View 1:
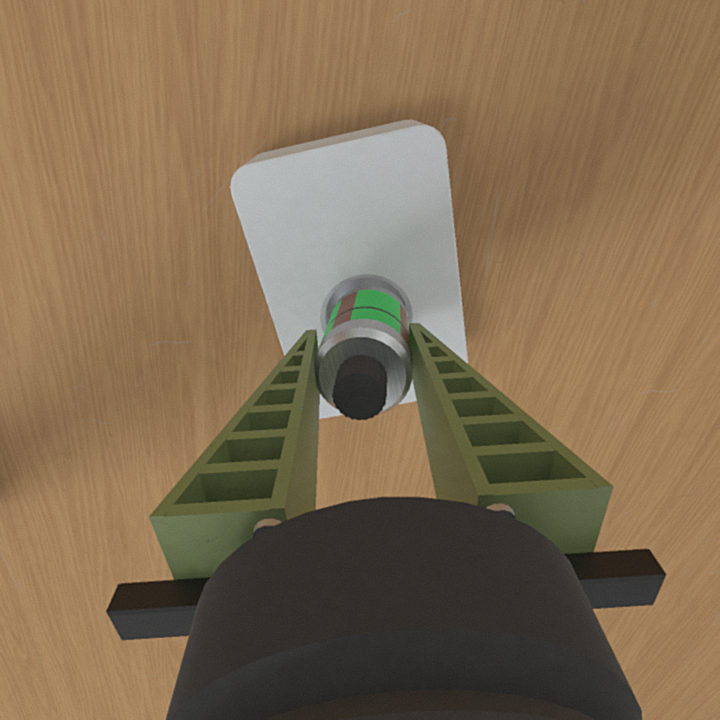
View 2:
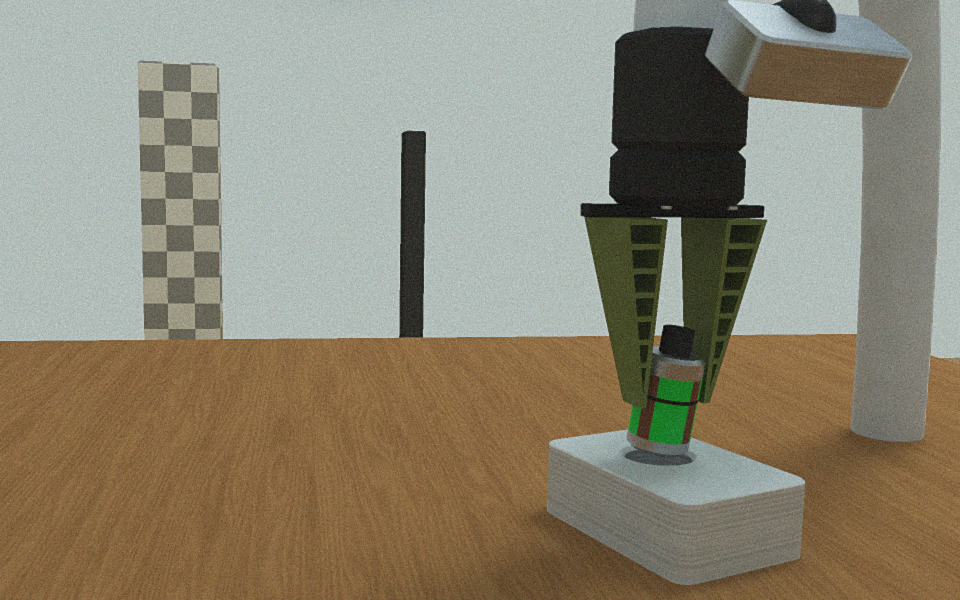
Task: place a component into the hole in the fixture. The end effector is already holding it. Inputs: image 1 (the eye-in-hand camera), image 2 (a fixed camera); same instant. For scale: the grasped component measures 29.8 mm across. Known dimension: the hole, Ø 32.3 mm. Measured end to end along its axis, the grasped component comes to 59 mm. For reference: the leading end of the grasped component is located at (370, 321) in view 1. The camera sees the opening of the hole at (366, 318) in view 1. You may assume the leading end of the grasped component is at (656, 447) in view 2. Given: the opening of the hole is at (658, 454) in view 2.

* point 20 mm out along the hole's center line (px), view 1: (369, 342)
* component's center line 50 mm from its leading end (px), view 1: (361, 381)
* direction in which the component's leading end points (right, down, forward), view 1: [0.07, -0.42, 0.90]
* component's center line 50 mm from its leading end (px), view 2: (675, 347)
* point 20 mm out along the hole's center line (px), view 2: (660, 413)
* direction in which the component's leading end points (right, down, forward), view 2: [-0.15, 0.97, 0.18]
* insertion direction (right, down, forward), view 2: [-0.02, 0.99, 0.14]
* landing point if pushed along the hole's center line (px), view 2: (656, 454)
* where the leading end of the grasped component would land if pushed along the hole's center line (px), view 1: (369, 318)
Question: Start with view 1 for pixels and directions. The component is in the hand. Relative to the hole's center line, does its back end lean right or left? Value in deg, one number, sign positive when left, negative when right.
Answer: +5
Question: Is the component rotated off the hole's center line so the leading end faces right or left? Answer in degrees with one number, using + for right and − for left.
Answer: +5
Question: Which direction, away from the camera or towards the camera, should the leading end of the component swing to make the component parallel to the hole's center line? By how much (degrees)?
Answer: towards, 6 degrees
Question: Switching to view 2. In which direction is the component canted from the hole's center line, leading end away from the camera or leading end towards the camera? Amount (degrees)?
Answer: away, 1 degree
